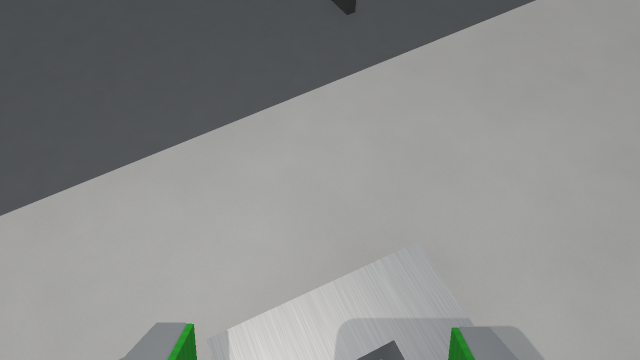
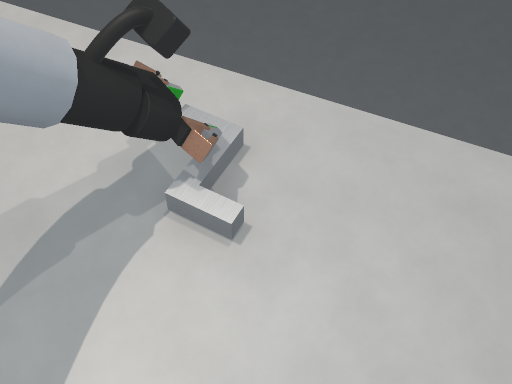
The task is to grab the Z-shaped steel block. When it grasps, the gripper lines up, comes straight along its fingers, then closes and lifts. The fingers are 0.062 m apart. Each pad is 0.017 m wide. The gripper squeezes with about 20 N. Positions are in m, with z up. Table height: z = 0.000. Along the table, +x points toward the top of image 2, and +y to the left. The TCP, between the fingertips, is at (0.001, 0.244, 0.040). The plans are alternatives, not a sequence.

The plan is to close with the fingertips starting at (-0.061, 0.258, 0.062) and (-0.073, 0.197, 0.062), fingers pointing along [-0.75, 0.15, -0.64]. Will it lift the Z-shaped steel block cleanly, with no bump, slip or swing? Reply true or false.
false

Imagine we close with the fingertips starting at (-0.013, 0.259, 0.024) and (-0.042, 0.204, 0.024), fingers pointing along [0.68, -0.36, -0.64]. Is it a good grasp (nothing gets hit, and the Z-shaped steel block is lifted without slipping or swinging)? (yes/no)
yes

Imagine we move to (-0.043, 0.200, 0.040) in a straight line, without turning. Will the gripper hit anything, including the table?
No
